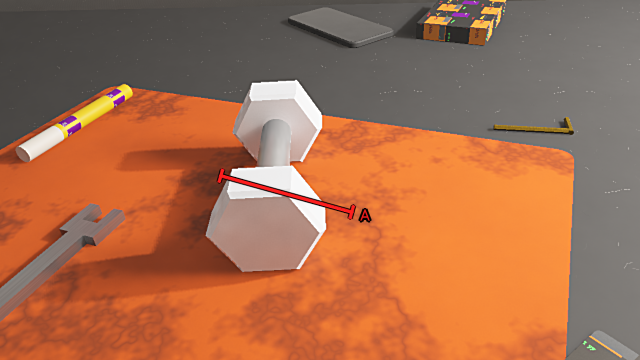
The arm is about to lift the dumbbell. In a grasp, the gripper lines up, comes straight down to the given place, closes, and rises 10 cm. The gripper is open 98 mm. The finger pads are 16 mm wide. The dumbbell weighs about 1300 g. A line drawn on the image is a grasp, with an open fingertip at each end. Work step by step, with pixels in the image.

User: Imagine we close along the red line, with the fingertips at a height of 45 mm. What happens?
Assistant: Open fingertips: (220, 175) and (351, 212)
Way in: clear.
The fingers overlap it by 19 mm from their tips.
They meet a corner or a slope.
That's too steep for friction to hold.
Answer: It slips out of the fingers as they lift.
